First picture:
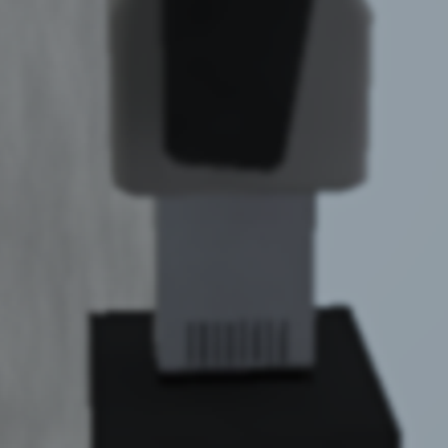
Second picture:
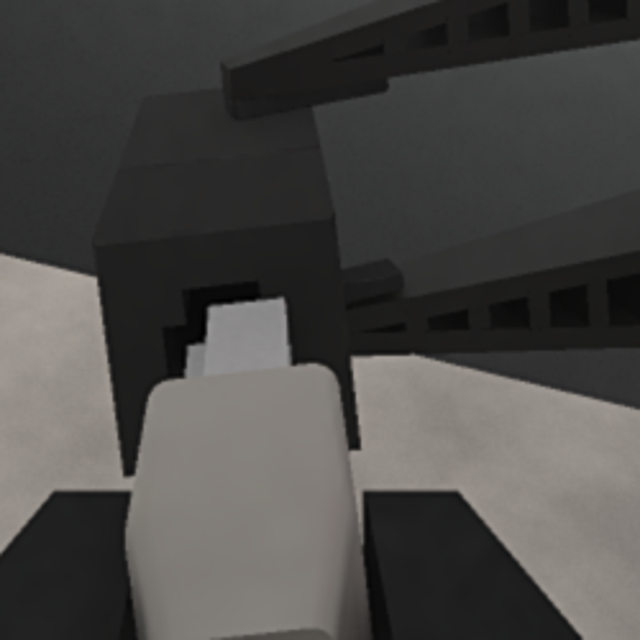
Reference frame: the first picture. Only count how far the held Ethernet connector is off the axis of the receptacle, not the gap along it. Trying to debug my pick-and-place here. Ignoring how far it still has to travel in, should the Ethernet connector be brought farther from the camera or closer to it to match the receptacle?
Farther
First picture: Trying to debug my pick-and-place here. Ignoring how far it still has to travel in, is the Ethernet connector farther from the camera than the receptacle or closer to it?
Closer
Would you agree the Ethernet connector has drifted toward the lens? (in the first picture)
Yes
